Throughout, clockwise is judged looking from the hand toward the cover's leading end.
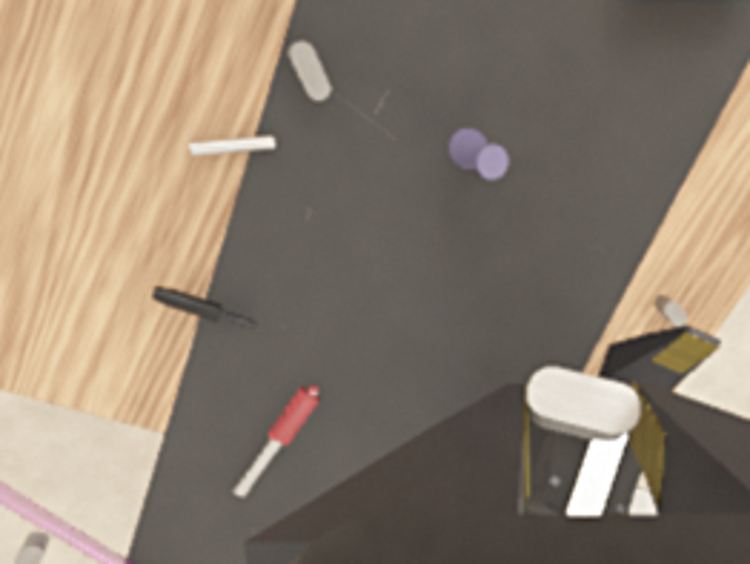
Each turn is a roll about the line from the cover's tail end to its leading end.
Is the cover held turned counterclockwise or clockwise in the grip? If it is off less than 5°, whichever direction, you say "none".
clockwise
